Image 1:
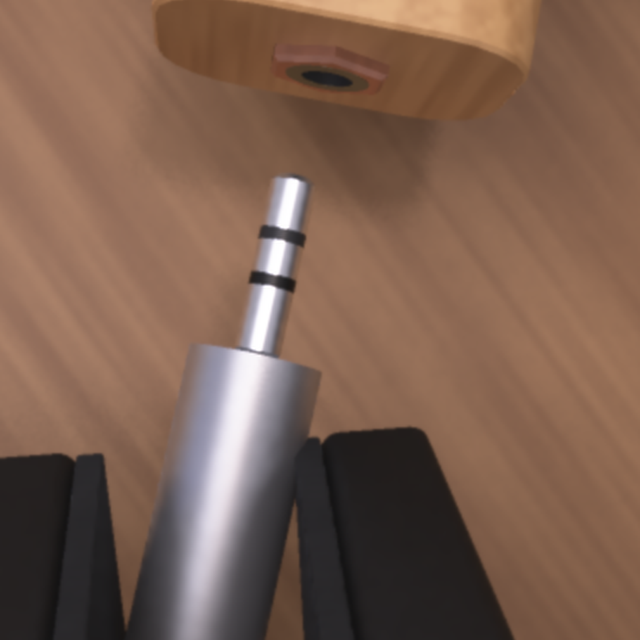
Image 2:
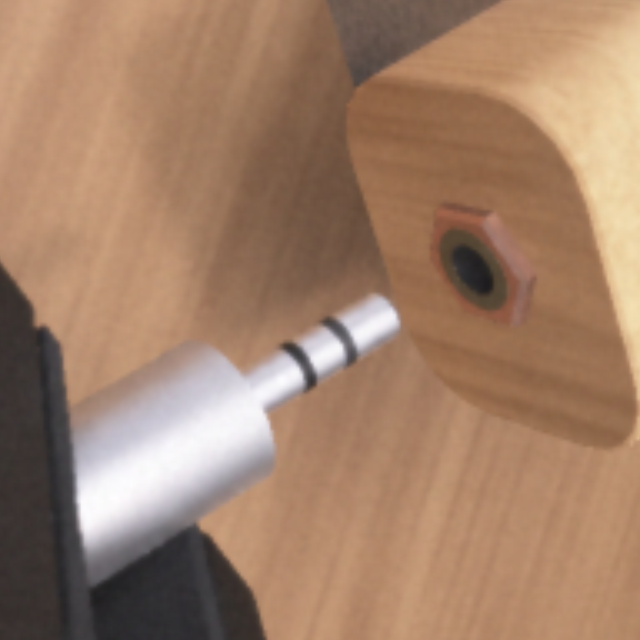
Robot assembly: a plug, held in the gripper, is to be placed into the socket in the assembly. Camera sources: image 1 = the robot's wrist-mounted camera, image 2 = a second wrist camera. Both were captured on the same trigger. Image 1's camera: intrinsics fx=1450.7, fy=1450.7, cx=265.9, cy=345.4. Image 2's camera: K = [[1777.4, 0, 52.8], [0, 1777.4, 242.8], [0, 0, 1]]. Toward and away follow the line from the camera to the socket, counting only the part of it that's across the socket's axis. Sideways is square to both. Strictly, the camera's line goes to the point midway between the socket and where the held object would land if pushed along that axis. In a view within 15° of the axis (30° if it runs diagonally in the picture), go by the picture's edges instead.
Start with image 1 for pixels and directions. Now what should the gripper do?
Tilt the plug's tail end 2° right, pivoting on its tip. Move the plug 1 mm right. Then slide it straight in.
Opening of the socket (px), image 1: x=327, y=78
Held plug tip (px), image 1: x=295, y=177
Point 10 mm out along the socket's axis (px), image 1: x=304, y=206
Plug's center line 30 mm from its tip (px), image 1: x=210, y=569
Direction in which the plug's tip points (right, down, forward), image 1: [0.21, -0.97, 0.07]
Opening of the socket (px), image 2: x=473, y=269
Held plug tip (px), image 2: x=386, y=312
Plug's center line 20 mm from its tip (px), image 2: x=149, y=454
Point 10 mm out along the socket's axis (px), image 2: x=366, y=340
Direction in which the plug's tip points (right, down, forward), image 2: [0.82, -0.43, 0.38]
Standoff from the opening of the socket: 8 mm
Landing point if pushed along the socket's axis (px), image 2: x=472, y=257
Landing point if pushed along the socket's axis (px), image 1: x=313, y=74
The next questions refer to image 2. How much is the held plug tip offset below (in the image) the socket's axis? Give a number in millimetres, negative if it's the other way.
-1
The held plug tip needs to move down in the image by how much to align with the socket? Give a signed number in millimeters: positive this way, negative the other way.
1
